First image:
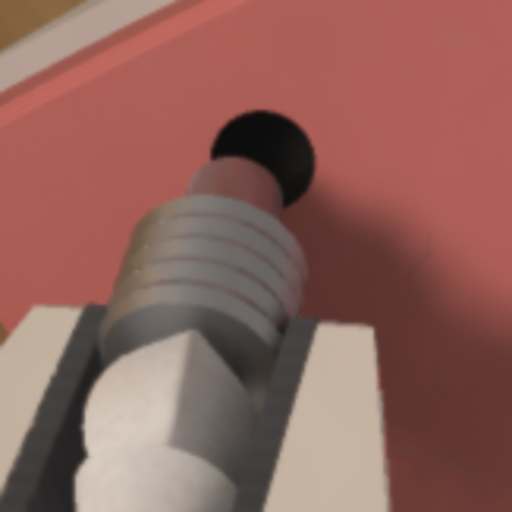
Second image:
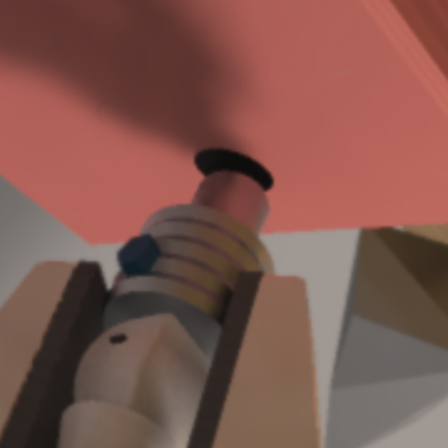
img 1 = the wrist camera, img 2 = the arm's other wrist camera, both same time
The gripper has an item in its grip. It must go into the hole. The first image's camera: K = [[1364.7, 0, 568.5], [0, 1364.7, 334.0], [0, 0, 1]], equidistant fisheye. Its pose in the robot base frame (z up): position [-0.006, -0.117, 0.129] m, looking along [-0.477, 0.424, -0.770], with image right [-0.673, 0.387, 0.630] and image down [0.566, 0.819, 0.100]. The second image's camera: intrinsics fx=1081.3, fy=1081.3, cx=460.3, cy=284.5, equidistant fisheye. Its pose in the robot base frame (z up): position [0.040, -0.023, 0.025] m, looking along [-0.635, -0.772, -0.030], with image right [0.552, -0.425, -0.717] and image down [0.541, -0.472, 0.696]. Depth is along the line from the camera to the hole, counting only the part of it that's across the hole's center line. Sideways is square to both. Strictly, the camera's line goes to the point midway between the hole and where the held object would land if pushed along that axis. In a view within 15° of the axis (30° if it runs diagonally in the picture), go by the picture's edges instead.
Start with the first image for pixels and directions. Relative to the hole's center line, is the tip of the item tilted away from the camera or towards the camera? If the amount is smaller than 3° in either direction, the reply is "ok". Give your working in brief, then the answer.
If it were straight, the item would be seen about 22° from end-on
It's seen about 40° from end-on
Its rear end leans 40 - 22 = 18° away from the camera, so its tip points towards the camera
Answer: towards
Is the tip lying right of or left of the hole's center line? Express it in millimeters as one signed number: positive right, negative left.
-0.8
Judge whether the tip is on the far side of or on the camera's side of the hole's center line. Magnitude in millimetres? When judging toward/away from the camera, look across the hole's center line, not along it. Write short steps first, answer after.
The first image: tip at (236, 194), hole at (262, 161)
The second image: tip at (234, 198), hole at (233, 171)
Let g be the gap along the axis, d the offset away from the first image's camera, and s the offset to the right in the first image
s ≈ -0.8 mm
In the first image it looks 3.1 mm out along the axis: 0.35 g + 0.94 d + 0.01 s = 3.1
In the second image it looks 2.5 mm out along the axis: 0.89 g - 0.46 d - 0.04 s = 2.5
Solving: g = 3.8 mm, d = 1.9 mm
Answer: far side, 1.9 mm
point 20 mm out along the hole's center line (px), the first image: (219, 257)
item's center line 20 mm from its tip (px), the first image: (188, 378)
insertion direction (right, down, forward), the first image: [-0.06, -0.44, 0.90]
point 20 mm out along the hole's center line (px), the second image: (172, 347)
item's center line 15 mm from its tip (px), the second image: (183, 306)
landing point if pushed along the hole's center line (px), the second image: (245, 167)
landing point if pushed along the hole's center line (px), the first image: (243, 178)
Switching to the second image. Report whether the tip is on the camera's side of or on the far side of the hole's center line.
camera's side
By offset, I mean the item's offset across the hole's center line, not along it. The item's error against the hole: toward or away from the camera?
Toward
